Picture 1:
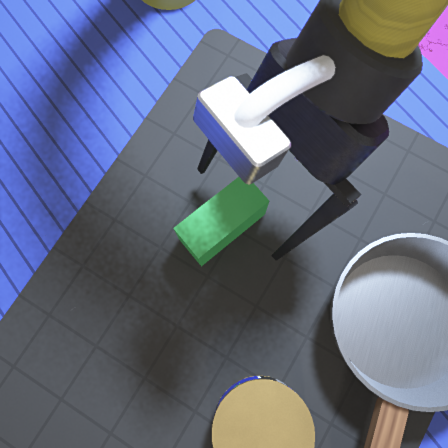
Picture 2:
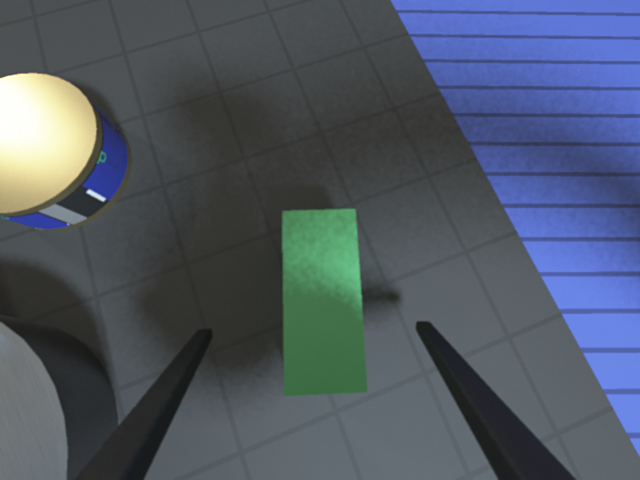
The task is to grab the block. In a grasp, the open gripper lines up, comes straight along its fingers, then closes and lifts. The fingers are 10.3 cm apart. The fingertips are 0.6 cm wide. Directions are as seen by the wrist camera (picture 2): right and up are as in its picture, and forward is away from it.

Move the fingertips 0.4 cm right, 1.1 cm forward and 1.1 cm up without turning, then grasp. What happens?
It's held firmly, and lifts cleanly.

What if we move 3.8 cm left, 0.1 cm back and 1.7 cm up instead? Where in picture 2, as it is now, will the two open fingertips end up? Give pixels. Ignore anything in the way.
(134, 300) and (340, 293)

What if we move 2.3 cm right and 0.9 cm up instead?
(259, 315) and (461, 308)

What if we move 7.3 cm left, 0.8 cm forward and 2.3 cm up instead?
(79, 284) and (275, 277)
